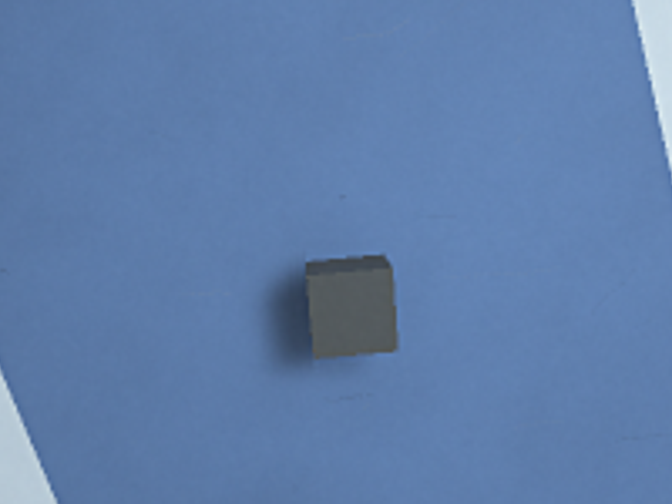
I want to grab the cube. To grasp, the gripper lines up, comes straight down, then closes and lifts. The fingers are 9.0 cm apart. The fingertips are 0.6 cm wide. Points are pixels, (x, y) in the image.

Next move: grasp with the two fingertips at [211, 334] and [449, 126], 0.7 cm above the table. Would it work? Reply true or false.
false
